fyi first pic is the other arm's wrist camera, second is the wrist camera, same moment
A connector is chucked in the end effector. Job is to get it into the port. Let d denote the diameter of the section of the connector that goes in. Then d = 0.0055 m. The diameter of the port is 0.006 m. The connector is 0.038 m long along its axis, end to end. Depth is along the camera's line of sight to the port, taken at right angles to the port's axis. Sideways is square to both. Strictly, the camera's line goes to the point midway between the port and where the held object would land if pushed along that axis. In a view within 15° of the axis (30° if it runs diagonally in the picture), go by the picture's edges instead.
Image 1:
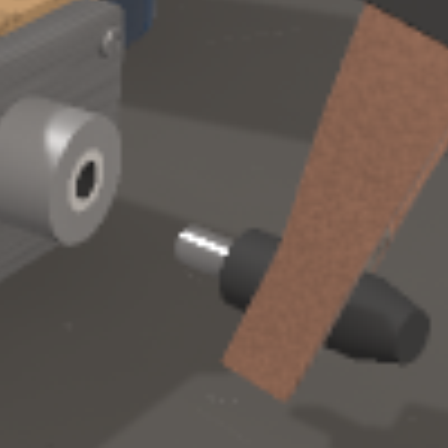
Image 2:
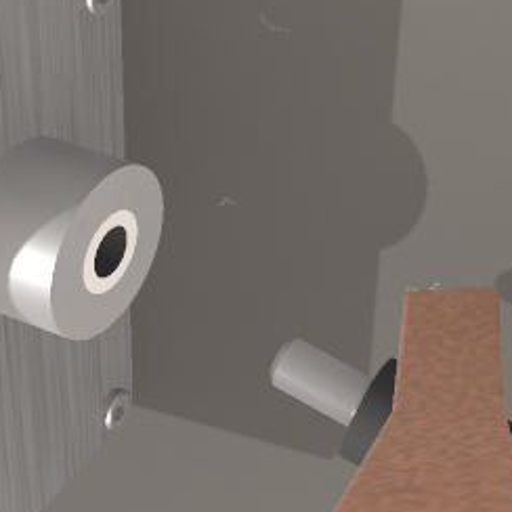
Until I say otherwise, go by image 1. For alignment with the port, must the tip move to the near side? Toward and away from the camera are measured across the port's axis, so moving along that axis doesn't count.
no

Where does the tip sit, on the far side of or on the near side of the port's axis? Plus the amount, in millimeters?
6 mm to the near side

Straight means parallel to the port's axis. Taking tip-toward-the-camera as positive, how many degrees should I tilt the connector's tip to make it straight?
9.9 degrees
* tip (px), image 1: (184, 242)
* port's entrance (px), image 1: (86, 180)
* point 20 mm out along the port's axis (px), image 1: (203, 219)
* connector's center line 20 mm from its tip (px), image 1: (298, 289)
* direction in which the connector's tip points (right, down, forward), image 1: [-0.65, -0.21, 0.73]
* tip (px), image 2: (279, 358)
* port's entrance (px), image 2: (110, 251)
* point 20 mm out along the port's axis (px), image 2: (270, 306)
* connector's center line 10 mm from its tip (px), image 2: (359, 402)
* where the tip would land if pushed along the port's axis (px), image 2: (116, 299)
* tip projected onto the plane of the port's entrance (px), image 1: (59, 200)
